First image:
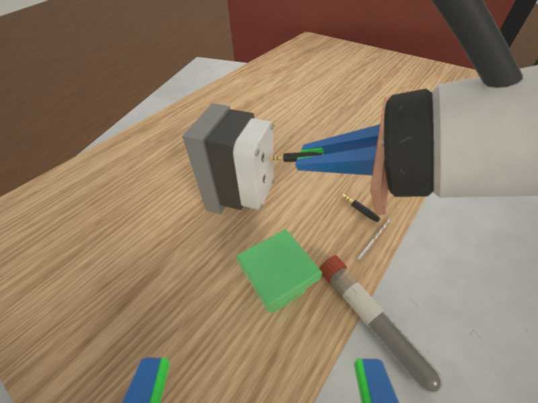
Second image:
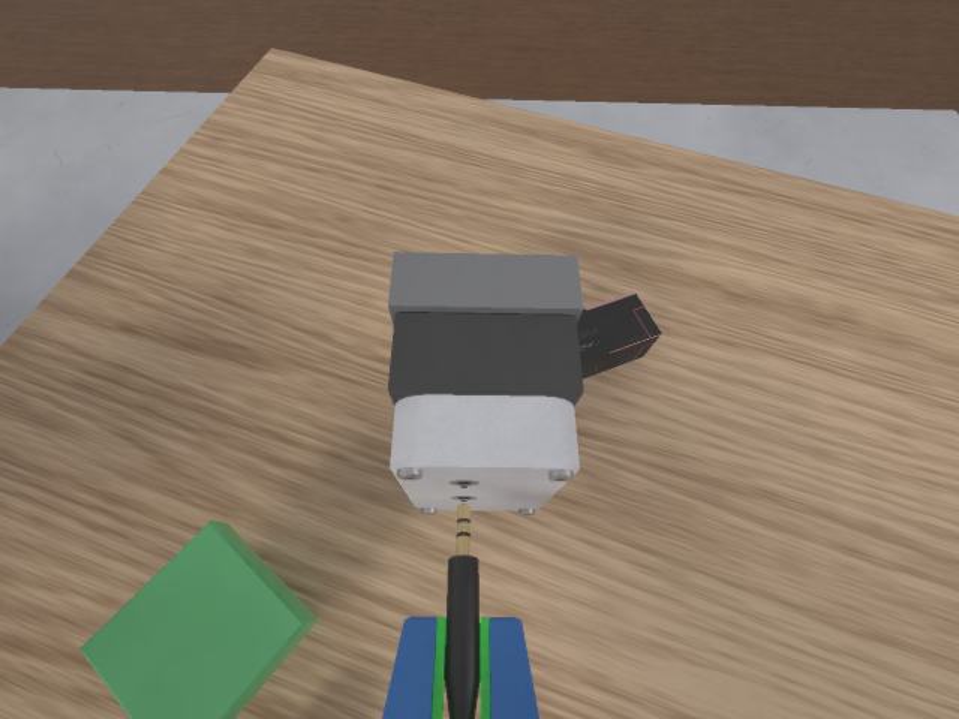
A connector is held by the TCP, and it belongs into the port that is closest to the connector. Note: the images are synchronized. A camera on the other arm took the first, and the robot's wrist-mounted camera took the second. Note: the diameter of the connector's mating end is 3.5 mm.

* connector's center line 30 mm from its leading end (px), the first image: (303, 156)
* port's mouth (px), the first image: (262, 157)
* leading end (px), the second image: (463, 505)
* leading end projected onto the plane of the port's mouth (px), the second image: (464, 483)
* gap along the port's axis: 0.57 cm
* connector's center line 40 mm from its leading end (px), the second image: (462, 693)

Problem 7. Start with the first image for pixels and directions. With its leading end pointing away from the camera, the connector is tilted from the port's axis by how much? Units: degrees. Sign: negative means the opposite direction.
11

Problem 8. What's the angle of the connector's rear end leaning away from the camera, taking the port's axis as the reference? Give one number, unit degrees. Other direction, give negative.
-11

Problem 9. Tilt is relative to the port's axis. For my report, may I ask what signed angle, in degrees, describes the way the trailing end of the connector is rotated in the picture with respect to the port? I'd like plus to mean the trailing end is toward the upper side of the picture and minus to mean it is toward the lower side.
+12°
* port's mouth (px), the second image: (464, 483)
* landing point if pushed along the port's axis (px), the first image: (262, 157)
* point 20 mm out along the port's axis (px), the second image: (462, 564)
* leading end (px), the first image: (269, 158)
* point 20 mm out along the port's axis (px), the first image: (285, 161)
